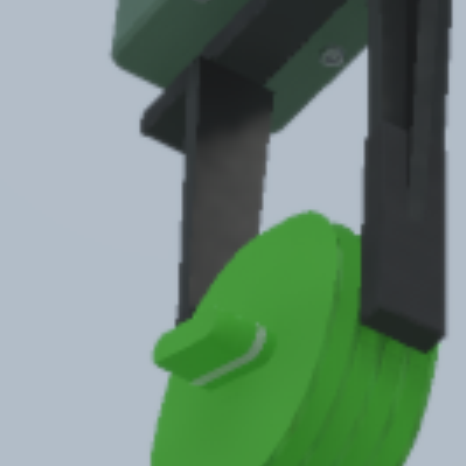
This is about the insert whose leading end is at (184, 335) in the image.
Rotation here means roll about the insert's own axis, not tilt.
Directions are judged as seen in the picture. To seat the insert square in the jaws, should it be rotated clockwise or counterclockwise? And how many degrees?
17° counterclockwise

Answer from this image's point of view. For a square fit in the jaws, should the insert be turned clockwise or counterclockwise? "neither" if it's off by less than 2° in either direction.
counterclockwise

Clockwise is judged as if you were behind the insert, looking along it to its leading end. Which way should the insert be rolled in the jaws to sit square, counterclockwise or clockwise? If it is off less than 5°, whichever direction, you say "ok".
clockwise
